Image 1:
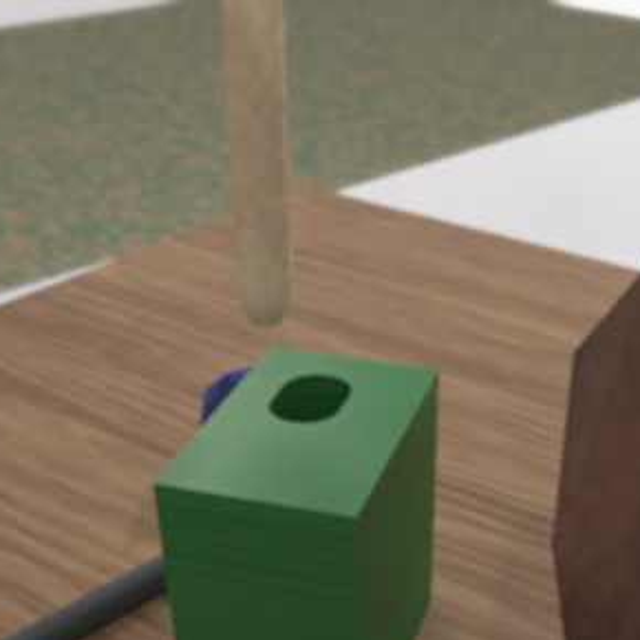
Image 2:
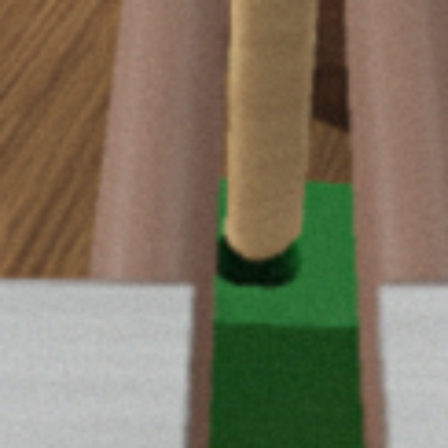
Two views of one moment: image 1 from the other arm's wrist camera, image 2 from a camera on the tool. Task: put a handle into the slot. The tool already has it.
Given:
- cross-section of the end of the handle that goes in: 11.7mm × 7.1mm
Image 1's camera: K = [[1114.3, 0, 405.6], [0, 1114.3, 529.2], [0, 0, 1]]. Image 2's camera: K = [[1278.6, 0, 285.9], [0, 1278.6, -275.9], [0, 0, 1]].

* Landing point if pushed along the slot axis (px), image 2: (258,291)
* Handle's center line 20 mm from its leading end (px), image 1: (259,167)
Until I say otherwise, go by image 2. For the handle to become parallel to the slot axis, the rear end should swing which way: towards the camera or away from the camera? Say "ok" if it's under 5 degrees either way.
ok
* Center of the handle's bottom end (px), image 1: (266,316)
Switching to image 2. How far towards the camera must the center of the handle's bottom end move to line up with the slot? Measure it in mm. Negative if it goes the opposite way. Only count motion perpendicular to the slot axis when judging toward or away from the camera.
-6
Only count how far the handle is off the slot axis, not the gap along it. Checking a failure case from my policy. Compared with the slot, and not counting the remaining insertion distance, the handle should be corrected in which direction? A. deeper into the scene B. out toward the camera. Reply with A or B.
A
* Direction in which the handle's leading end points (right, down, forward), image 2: [-0.04, 0.84, 0.54]
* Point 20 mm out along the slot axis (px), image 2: (265,178)
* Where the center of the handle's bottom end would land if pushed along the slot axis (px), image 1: (271,393)
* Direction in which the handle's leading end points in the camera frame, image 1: [-0.02, 0.84, 0.54]
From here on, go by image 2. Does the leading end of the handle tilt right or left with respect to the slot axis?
Right
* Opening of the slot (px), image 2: (256,258)
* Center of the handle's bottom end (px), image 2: (263,244)
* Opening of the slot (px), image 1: (310,397)
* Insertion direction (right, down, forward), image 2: [-0.08, 0.84, 0.54]
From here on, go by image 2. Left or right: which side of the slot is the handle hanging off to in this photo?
right
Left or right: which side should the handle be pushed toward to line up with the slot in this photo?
left
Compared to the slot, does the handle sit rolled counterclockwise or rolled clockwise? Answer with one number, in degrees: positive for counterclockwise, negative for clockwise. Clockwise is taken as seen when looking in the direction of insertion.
19
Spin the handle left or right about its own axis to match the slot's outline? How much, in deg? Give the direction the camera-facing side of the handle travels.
19 degrees left
